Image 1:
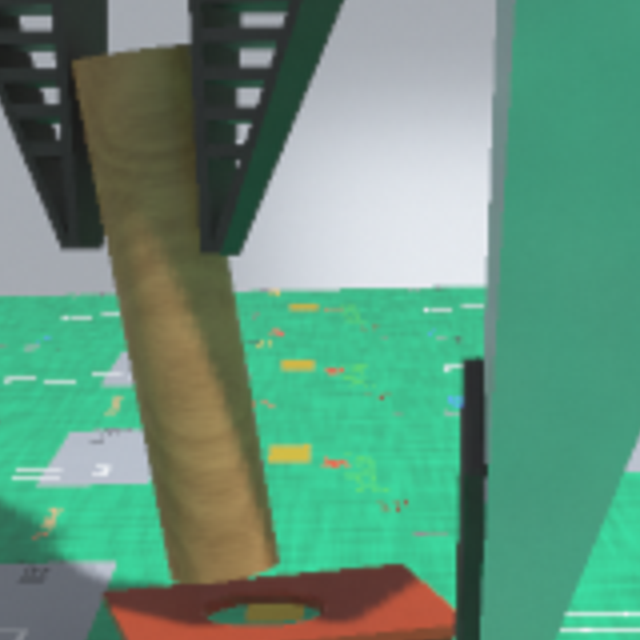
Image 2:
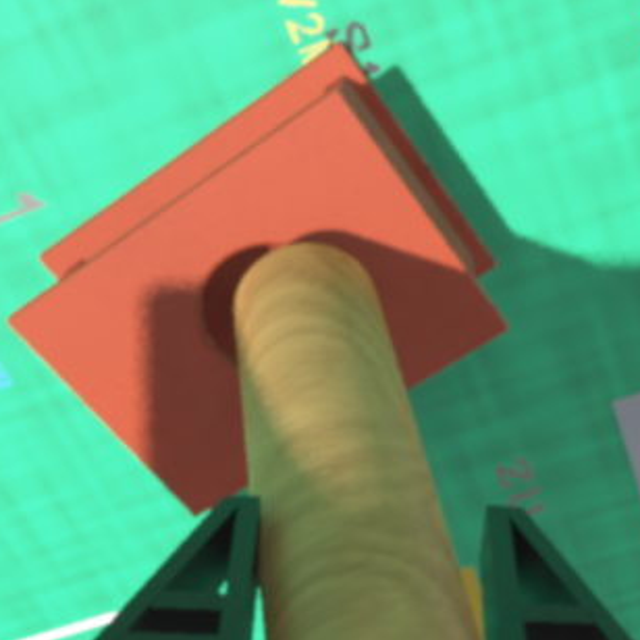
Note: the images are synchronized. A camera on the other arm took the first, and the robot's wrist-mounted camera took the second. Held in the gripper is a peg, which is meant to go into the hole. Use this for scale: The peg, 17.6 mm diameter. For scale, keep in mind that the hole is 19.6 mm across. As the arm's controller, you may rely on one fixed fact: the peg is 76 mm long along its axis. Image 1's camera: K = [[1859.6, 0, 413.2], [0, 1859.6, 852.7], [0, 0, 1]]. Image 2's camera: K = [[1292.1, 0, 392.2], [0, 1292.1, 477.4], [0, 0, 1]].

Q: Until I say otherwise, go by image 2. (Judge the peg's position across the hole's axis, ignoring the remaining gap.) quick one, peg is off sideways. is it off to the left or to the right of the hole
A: to the right
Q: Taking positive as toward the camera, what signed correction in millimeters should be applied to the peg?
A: -5.1 mm
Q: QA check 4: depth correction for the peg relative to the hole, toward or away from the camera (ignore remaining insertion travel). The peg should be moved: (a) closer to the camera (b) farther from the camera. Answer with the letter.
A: b
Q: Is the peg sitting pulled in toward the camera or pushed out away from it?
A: Pulled in toward the camera, 5.1 mm.
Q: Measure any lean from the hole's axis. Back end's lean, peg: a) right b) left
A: a
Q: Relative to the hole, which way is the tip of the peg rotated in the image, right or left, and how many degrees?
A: Left, 7 degrees
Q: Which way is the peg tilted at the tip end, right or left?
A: Left
